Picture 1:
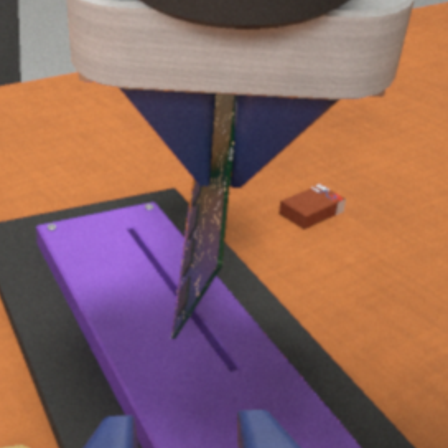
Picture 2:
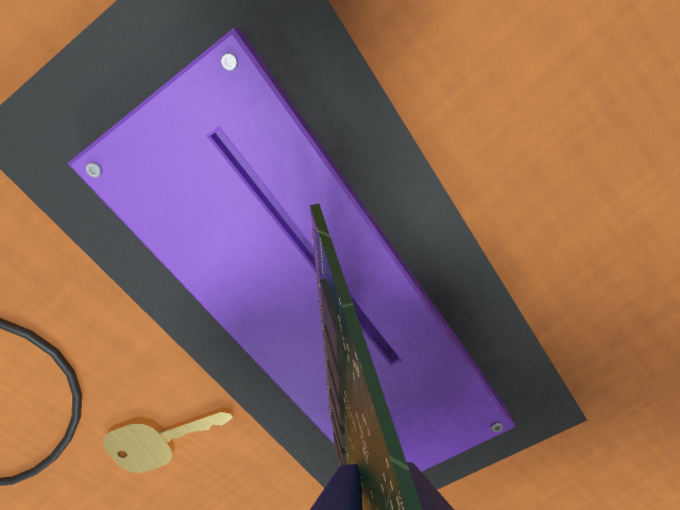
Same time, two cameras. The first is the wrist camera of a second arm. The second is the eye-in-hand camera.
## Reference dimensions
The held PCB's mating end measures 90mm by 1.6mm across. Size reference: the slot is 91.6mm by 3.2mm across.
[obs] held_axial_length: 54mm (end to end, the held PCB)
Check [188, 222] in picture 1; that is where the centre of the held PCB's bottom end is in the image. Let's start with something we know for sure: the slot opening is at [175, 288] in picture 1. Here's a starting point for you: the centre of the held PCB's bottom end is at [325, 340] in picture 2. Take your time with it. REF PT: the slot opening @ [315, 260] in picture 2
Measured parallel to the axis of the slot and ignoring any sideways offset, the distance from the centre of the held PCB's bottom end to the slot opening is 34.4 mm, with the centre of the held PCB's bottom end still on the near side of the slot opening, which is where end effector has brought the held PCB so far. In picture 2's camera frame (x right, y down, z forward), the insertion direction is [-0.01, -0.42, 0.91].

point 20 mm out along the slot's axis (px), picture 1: [178, 246]
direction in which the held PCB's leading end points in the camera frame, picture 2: [-0.25, -0.74, 0.62]
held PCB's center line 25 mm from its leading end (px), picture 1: [207, 186]
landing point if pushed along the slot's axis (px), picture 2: [327, 274]
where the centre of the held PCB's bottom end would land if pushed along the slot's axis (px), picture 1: [182, 297]

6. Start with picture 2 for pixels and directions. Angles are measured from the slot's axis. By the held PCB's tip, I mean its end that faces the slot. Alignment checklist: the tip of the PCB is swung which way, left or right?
left

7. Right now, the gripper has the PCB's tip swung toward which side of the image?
Left
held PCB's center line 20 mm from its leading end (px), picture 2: [348, 420]

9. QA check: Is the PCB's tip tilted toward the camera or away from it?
The tip is tilted 24° toward the camera.

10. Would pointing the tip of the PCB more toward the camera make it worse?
Yes

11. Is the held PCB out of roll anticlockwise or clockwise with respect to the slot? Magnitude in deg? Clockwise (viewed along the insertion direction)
30° clockwise
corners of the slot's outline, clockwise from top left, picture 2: [211, 138], [220, 131], [398, 358], [390, 362]

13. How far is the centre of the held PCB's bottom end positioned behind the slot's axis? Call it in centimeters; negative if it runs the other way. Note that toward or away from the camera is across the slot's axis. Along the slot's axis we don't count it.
0.44

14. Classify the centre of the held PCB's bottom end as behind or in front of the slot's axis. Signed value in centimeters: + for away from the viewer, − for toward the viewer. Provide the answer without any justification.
0.44
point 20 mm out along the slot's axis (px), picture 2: [312, 293]
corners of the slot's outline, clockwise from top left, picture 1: [127, 228], [133, 227], [237, 366], [229, 368]

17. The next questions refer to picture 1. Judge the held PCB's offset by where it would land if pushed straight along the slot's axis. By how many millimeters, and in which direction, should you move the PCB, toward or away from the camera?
5.0 mm away from the camera

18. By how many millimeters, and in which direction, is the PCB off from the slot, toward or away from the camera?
5.0 mm toward the camera
